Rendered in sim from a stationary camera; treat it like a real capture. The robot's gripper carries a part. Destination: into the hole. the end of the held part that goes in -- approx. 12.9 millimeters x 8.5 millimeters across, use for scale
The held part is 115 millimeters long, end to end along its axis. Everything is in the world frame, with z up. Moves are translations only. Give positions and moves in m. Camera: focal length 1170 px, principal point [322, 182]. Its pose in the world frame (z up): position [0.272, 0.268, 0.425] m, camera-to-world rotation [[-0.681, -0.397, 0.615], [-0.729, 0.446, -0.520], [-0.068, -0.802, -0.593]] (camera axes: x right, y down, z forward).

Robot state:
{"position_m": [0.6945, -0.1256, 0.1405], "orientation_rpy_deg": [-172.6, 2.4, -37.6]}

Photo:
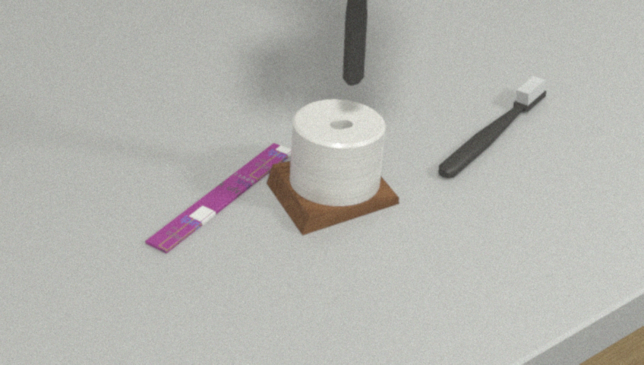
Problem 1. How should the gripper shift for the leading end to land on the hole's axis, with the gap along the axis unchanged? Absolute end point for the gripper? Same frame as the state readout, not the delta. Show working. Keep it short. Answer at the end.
Now at [0.6945, -0.1256, 0.1405]
Move by [0.0030, 0.0038, 0.0006]
x: 0.6945 + 0.0030 = 0.6975
y: -0.1256 + 0.0038 = -0.1218
z: 0.1405 + 0.0006 = 0.1411
Answer: [0.6975, -0.1218, 0.1411]
